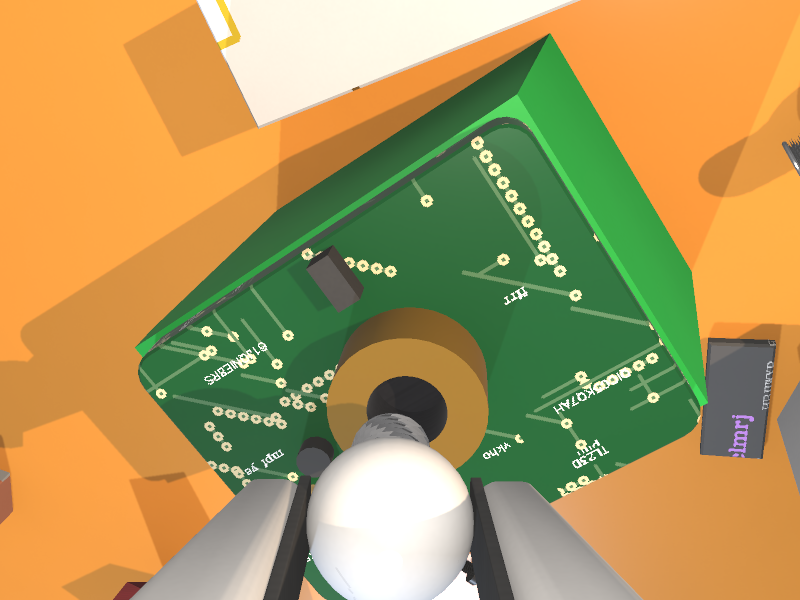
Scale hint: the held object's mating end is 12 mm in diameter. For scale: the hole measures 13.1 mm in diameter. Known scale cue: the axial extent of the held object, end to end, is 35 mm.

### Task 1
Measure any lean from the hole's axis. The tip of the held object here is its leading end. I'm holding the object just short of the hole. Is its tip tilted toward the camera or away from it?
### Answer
Away from the camera.
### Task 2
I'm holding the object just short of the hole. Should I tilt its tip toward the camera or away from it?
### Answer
Toward the camera.
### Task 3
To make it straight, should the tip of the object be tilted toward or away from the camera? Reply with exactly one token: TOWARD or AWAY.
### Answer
TOWARD
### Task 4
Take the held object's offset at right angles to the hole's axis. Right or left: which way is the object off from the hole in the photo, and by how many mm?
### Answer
Left, 1.5 mm
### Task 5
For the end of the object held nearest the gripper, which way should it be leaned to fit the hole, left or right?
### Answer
left
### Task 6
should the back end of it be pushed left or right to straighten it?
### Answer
left
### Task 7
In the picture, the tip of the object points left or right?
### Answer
left
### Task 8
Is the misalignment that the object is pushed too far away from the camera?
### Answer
Yes
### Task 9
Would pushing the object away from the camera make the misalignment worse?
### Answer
Yes
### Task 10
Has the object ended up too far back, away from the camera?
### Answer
Yes
